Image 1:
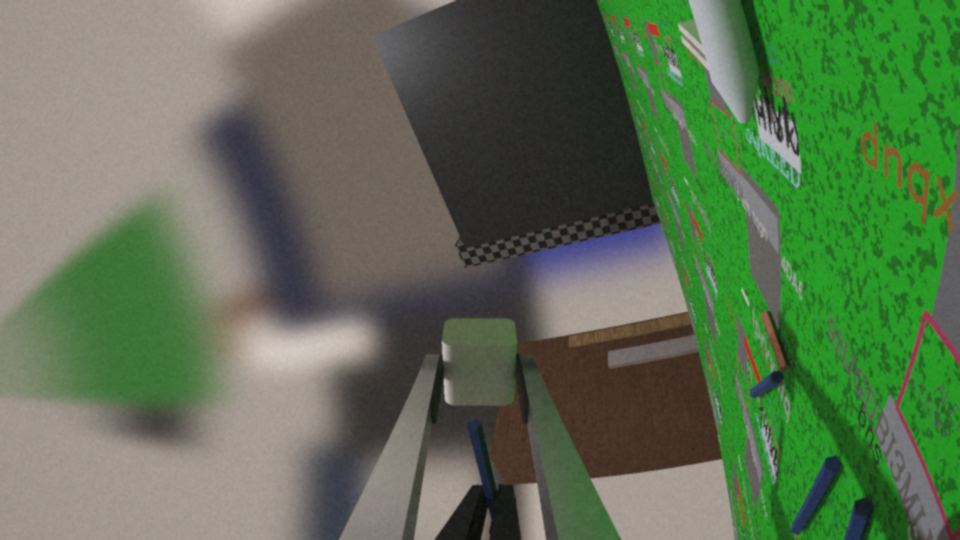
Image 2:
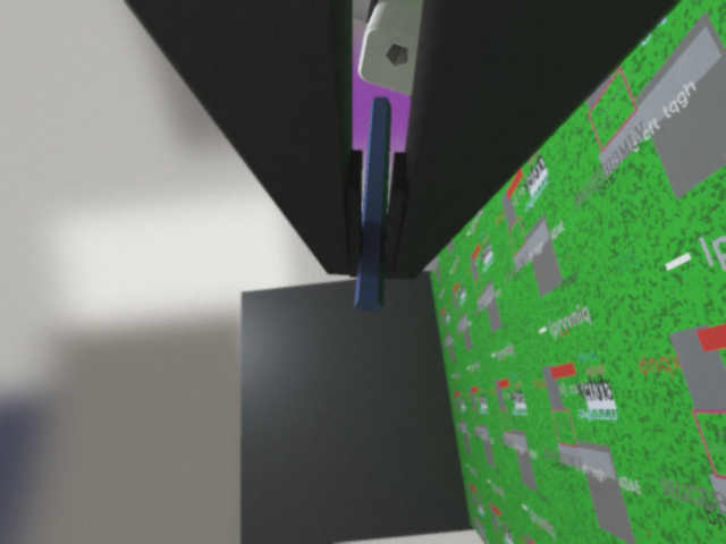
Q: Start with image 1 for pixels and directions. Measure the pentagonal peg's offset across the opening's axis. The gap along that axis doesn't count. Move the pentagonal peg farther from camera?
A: No
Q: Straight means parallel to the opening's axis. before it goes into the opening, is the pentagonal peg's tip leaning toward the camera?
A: no
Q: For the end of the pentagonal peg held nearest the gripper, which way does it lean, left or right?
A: right
